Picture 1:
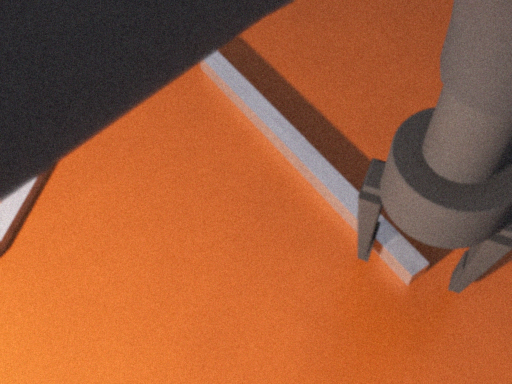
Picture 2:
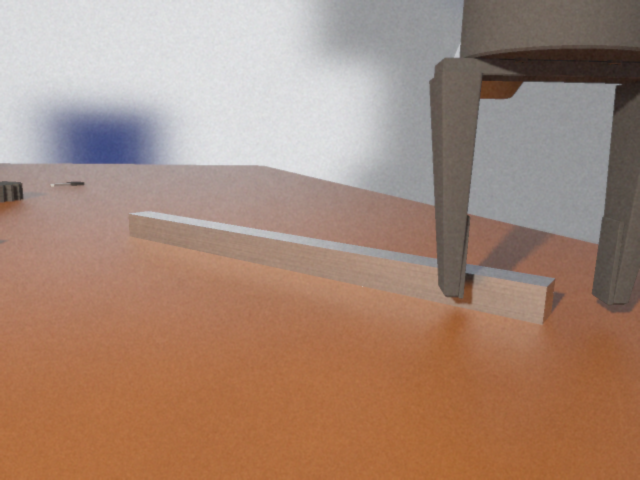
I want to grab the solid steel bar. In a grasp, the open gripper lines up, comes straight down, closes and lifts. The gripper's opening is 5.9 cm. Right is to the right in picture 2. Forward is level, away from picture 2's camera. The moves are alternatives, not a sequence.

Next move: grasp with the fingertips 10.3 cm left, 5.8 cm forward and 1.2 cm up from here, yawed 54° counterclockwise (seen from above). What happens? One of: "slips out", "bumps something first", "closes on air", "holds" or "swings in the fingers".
closes on air

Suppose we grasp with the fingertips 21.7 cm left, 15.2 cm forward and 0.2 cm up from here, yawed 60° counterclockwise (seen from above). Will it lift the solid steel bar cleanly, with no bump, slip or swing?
No

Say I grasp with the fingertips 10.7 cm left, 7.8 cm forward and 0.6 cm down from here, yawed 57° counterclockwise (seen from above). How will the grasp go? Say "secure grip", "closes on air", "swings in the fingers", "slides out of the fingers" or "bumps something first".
secure grip

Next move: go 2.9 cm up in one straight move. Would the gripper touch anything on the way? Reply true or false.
false

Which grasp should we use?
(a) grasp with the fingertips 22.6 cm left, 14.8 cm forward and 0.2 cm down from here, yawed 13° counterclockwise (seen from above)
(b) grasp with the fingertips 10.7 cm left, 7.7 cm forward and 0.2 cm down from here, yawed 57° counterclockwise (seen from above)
(b)

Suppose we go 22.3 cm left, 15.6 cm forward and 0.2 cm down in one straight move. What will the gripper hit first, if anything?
The solid steel bar

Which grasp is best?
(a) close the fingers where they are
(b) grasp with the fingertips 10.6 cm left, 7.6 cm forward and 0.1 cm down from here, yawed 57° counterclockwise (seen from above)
(b)

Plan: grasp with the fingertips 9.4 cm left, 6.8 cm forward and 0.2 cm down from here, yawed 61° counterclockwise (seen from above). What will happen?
It's held firmly, and lifts cleanly.

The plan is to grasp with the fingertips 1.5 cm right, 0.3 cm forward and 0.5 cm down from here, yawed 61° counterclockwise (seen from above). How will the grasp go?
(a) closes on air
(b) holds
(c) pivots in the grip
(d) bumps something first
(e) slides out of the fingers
c

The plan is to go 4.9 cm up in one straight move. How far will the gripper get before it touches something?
All the way

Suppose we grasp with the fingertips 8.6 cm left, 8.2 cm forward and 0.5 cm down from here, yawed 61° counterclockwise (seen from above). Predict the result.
It's held firmly, and lifts cleanly.
